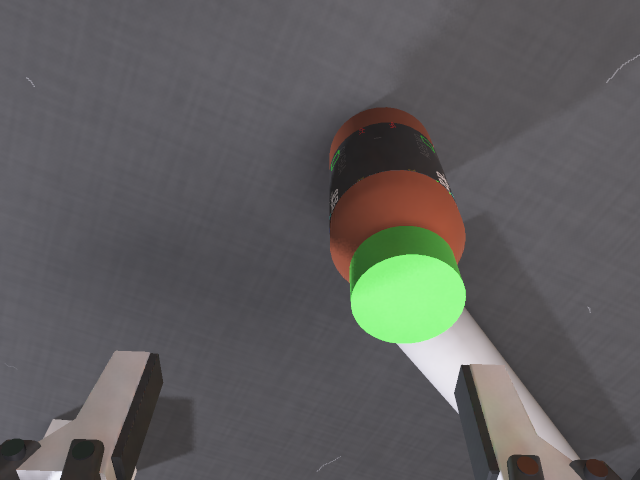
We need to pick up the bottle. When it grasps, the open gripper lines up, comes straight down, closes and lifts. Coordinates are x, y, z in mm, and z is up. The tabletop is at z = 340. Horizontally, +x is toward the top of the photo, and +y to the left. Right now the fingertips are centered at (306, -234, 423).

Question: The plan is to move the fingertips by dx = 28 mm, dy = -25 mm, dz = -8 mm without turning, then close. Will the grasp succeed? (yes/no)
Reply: yes

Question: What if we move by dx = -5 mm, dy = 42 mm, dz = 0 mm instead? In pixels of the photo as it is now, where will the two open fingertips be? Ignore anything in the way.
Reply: (15, 379) and (305, 390)

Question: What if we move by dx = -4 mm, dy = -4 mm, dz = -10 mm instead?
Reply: (187, 351) and (463, 362)

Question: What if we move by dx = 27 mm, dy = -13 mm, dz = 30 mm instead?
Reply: (168, 381) and (568, 396)

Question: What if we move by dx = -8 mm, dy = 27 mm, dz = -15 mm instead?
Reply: (89, 348) and (355, 358)

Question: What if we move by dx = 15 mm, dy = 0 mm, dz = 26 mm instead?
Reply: (120, 404) and (489, 417)
